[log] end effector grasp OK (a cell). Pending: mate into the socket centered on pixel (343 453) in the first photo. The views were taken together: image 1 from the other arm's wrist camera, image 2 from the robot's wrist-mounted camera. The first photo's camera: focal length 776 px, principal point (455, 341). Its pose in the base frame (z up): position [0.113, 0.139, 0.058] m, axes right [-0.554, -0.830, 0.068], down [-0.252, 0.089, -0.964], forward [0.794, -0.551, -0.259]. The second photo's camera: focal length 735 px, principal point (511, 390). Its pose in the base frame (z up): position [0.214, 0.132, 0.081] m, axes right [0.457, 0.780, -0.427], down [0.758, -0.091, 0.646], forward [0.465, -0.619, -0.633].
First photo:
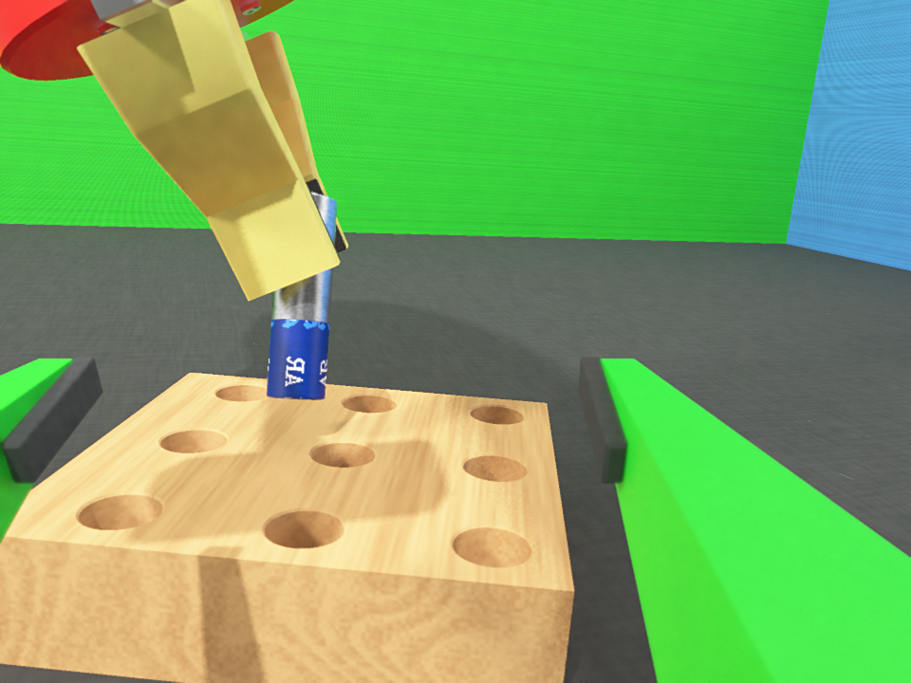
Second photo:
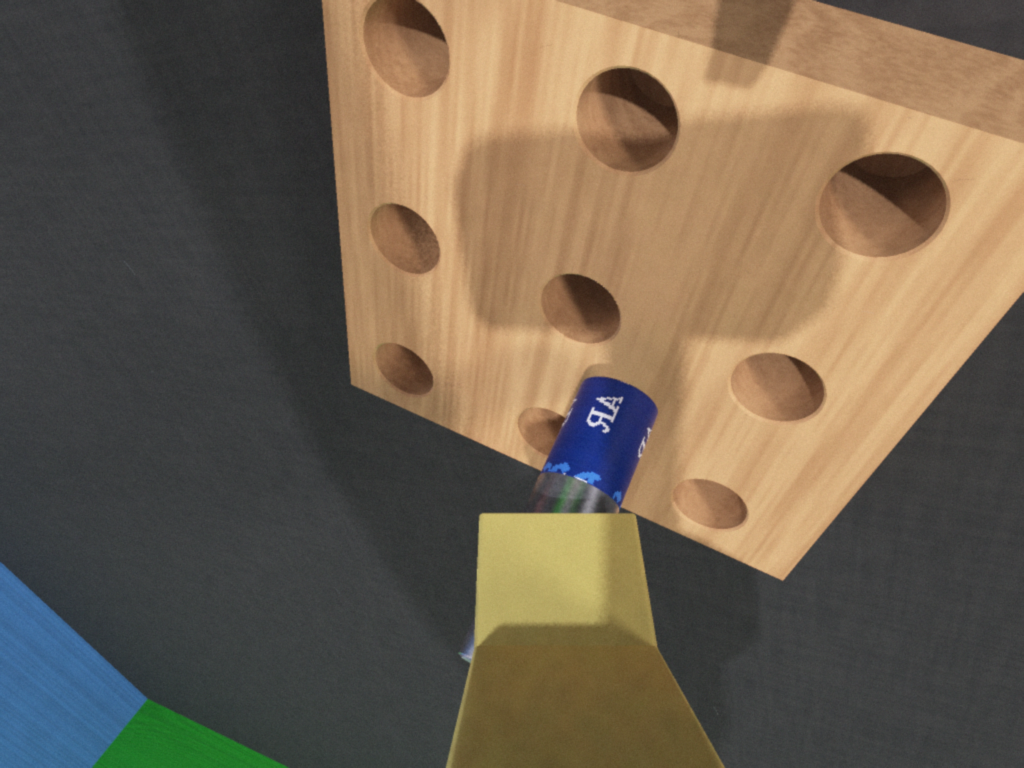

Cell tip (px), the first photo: (295, 398)
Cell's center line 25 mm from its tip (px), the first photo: (302, 298)
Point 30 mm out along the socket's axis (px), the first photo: (347, 334)
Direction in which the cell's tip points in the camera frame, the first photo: [-0.05, 1.00, -0.05]
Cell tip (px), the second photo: (619, 397)
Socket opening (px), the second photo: (578, 311)
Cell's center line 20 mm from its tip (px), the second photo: (576, 498)
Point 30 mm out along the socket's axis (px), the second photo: (508, 421)
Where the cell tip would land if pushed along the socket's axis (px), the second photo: (639, 358)
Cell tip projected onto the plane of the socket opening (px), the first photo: (295, 440)
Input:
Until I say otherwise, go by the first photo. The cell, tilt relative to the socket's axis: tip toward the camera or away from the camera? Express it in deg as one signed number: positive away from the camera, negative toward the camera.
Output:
-18
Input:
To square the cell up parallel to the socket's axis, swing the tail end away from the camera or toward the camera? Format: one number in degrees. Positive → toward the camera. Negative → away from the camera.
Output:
18
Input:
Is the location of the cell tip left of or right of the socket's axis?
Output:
Left
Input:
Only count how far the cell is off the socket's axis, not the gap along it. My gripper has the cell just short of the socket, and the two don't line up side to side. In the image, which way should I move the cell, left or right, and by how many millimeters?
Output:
Right, 11.8 mm
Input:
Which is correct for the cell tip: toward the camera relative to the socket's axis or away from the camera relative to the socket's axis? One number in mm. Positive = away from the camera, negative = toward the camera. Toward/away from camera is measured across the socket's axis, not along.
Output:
8.1
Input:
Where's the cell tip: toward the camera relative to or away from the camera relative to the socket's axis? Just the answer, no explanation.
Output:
Away
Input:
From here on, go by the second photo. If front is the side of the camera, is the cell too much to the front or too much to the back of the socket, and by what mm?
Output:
Too much to the back, 2.9 mm.
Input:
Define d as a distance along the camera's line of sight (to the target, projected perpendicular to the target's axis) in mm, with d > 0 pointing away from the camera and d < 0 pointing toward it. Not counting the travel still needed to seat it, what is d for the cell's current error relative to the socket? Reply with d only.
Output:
2.9
